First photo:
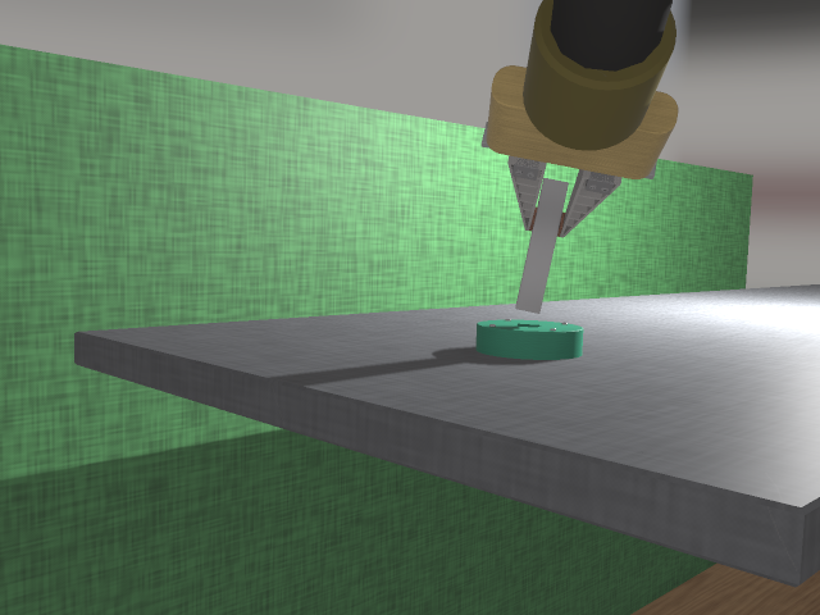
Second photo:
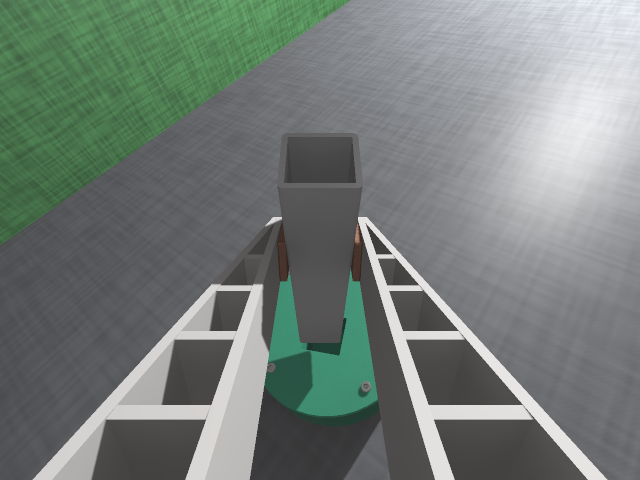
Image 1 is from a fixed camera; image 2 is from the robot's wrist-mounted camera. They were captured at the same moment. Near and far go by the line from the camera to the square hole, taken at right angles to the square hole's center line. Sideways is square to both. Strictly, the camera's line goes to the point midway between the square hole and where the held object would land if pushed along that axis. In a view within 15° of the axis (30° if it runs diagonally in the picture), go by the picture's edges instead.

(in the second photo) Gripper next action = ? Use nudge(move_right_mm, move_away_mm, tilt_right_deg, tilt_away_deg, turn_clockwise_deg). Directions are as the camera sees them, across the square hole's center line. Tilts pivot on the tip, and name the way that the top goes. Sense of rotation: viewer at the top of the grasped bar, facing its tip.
nudge(0.2, 0.0, -8, 6, 13)
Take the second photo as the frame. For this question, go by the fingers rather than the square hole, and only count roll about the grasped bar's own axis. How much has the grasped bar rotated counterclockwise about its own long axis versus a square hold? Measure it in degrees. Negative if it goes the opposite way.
0
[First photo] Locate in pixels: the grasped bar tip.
[527, 309]
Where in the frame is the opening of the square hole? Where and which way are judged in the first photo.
[527, 325]
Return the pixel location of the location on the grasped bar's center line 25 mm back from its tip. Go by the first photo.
[534, 280]
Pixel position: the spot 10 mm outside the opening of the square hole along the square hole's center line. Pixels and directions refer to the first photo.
[527, 313]
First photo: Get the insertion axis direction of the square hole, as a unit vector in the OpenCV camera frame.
[-0.03, 1.00, 0.09]
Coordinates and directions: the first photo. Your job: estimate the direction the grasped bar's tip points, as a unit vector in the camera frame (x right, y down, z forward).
[-0.19, 0.97, 0.16]
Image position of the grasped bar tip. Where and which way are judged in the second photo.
[320, 323]
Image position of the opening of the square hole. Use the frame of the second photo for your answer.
[324, 333]
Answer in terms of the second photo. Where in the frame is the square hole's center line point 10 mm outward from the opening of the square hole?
[321, 325]
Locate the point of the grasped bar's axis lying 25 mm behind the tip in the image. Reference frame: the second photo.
[320, 301]
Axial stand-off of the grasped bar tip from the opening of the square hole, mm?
13.0 mm
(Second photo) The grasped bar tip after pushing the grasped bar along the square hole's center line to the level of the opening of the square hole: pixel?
[324, 333]
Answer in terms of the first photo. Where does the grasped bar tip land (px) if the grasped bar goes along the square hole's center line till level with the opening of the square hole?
[526, 325]
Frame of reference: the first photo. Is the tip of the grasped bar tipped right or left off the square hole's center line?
Left
